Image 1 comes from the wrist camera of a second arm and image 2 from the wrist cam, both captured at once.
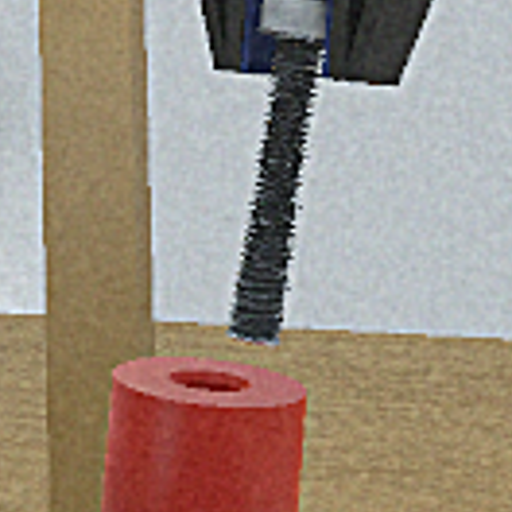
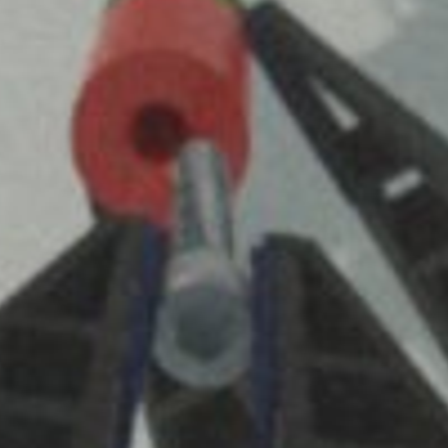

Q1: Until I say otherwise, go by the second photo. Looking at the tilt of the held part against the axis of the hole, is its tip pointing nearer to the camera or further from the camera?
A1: further

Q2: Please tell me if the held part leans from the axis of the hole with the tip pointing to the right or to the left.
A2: left

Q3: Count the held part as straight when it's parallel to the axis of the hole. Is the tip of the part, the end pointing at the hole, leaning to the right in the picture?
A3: No

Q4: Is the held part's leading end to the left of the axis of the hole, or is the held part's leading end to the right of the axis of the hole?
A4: right

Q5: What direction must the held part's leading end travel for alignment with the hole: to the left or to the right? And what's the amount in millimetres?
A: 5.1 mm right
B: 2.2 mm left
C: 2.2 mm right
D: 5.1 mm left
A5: D
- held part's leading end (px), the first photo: (252, 339)
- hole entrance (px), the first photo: (209, 380)
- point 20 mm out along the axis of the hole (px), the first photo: (225, 189)
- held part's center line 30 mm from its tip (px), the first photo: (298, 53)
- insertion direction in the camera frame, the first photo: [-0.09, 0.99, -0.10]
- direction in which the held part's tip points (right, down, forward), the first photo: [-0.17, 0.97, -0.14]
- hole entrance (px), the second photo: (159, 139)
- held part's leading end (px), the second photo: (202, 166)
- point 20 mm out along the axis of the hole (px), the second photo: (144, 229)
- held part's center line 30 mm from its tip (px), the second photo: (203, 297)
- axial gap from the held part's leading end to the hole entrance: 5.2 mm
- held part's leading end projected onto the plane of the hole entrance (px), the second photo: (204, 145)
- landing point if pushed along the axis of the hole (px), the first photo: (248, 391)

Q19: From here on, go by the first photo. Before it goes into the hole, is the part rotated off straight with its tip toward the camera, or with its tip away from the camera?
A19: It's rotated with its tip toward the camera.

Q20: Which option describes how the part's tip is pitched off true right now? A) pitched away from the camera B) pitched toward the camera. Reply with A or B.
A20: B
